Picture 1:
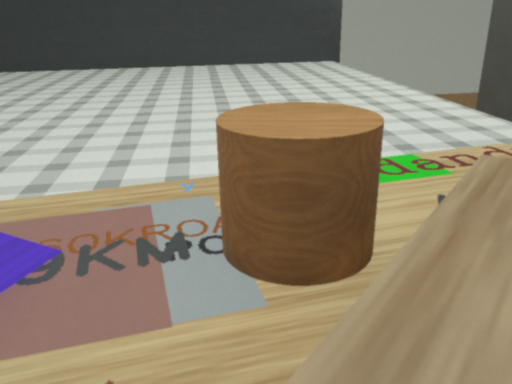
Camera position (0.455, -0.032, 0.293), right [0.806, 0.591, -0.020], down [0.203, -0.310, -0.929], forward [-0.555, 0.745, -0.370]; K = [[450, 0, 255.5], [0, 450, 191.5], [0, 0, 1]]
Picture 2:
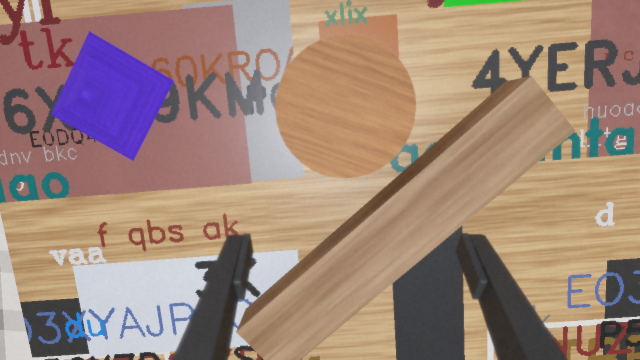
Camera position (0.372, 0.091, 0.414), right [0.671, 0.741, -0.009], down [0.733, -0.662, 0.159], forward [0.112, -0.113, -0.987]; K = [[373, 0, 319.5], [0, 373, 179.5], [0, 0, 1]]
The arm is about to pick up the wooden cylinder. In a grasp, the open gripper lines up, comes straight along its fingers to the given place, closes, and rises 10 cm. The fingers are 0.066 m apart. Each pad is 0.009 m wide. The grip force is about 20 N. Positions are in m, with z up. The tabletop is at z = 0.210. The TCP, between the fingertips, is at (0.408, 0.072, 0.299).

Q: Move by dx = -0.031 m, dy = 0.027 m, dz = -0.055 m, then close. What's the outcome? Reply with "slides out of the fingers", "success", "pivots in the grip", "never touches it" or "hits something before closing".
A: success

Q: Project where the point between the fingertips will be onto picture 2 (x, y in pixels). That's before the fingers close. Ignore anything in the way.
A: (345, 114)
